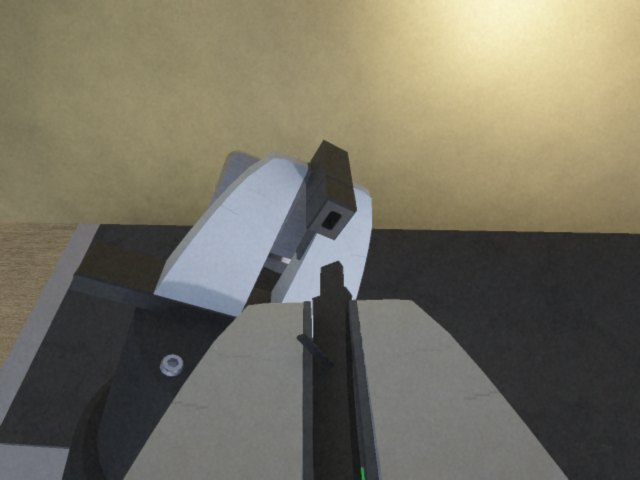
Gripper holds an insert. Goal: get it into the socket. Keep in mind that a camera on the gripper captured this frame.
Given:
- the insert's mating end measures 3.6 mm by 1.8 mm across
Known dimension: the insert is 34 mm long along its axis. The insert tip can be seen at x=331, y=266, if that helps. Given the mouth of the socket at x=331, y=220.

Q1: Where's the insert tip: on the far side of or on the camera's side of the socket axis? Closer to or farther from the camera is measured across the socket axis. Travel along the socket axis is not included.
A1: Far side
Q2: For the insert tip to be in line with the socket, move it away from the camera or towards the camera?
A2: Towards
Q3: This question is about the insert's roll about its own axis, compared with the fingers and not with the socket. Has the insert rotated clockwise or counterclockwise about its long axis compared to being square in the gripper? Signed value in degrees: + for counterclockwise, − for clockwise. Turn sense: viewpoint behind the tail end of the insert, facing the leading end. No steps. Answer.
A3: +28
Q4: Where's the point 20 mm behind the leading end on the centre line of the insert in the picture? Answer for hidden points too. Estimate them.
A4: x=332, y=375
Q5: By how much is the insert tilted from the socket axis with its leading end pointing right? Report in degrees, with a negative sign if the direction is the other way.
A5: +2
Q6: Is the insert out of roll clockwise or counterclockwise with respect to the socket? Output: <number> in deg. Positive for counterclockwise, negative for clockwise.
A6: -32
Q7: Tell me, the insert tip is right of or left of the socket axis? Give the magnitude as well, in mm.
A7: 0 mm
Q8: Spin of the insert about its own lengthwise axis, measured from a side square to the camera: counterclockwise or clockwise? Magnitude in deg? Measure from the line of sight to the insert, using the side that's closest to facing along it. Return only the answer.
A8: 27 deg counterclockwise
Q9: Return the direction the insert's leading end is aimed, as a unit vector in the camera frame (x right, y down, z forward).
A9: [0.02, -0.66, 0.75]
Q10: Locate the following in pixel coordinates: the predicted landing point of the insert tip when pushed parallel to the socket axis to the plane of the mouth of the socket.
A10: x=329, y=227
